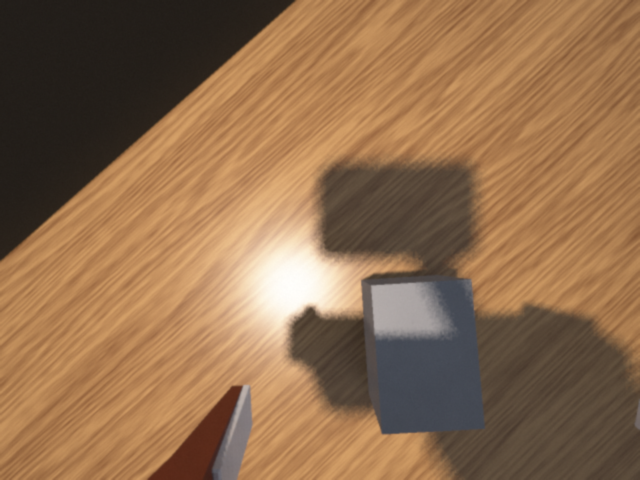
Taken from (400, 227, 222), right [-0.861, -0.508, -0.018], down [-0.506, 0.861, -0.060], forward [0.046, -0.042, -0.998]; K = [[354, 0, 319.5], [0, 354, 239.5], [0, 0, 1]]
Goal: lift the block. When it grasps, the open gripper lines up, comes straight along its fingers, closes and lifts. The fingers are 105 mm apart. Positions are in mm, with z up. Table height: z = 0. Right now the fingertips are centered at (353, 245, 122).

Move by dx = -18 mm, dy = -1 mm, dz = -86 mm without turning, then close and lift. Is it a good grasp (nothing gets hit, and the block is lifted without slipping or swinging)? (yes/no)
yes

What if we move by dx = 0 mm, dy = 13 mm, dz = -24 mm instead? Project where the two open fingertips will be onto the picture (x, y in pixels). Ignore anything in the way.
(246, 410) and (556, 410)

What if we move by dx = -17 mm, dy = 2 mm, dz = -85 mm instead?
(312, 358) and (519, 358)

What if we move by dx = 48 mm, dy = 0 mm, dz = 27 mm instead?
(27, 335) and (540, 333)

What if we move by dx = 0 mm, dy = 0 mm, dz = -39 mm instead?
(273, 363) and (547, 363)

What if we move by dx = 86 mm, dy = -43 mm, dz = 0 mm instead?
(76, 121) and (437, 116)

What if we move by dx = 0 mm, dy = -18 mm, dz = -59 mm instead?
(300, 315) and (539, 314)

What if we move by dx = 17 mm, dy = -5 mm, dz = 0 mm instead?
(208, 355) and (589, 354)
